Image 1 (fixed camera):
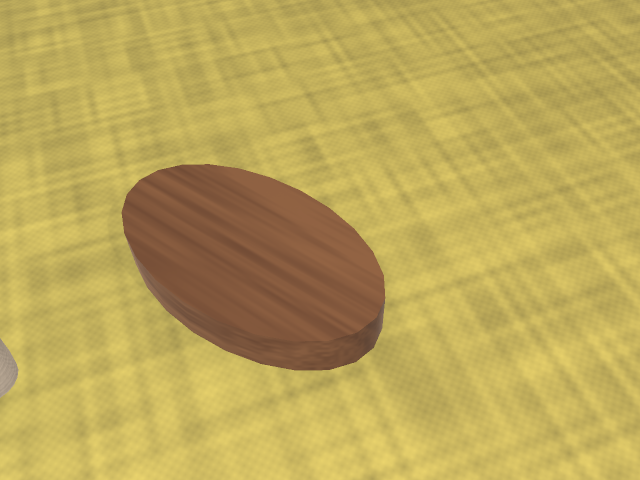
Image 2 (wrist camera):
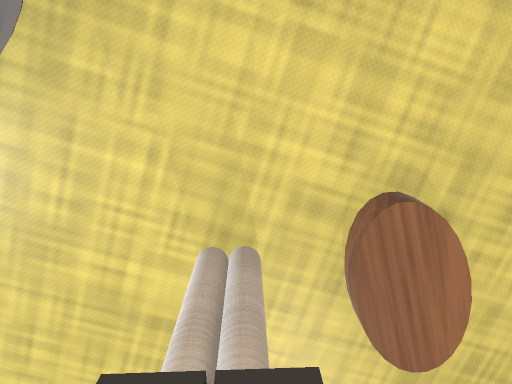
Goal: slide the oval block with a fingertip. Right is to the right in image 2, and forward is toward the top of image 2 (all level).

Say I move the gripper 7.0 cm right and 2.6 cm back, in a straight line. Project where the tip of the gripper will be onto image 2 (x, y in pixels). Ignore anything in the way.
(379, 311)

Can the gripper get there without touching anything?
No.

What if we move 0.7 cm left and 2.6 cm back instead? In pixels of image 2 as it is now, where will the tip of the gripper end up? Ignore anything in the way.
(214, 315)

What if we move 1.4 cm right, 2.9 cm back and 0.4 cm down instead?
(260, 314)

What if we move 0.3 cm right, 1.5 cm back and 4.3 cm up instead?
(231, 366)
